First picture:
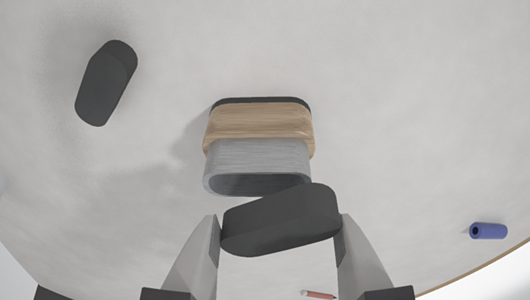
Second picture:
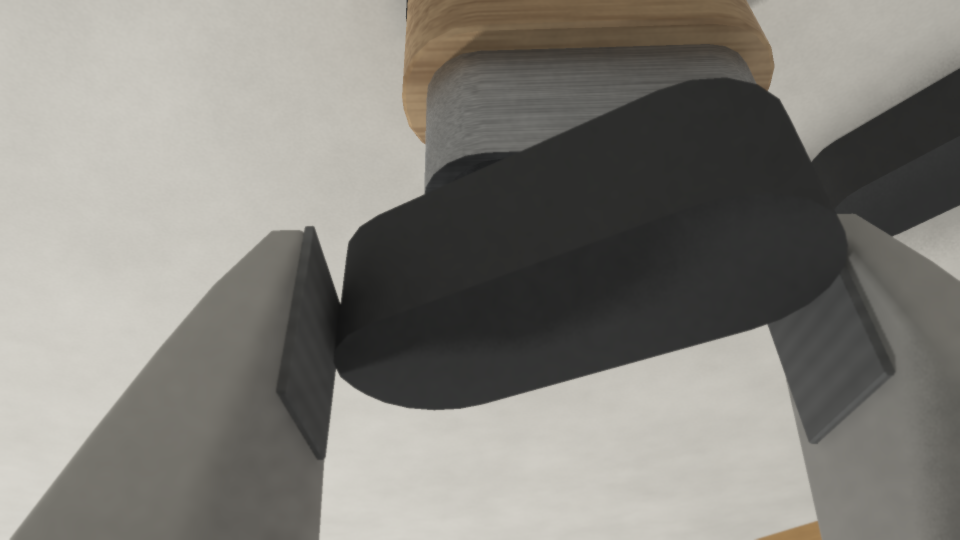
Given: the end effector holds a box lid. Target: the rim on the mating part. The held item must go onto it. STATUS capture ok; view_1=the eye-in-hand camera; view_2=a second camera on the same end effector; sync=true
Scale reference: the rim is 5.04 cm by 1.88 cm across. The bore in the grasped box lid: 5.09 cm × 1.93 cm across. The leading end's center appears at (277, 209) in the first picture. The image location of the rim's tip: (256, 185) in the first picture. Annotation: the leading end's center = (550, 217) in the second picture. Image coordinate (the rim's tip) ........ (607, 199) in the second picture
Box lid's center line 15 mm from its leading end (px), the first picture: (277, 238)
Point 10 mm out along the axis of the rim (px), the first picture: (255, 203)
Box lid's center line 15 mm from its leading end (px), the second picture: (564, 323)
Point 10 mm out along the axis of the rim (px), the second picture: (620, 256)
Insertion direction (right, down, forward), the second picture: [-0.04, -0.80, 0.60]
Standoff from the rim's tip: 9 mm
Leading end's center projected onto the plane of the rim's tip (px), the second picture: (543, 167)
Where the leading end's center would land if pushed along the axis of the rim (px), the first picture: (277, 193)

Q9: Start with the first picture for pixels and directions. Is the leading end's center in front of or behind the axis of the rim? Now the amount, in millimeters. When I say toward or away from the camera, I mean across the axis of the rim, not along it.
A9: Behind, 6 mm

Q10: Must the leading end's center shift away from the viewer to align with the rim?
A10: No

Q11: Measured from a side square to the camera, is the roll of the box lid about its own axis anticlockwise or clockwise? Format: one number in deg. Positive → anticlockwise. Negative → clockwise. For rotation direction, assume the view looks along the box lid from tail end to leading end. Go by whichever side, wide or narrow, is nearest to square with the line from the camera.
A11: 30

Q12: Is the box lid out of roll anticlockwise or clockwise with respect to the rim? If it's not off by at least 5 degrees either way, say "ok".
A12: Anticlockwise

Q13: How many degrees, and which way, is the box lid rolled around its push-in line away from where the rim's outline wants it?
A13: 30° counterclockwise.

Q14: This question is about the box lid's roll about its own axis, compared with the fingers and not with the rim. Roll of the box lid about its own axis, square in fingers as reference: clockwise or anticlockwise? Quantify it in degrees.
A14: Anticlockwise, 30 degrees
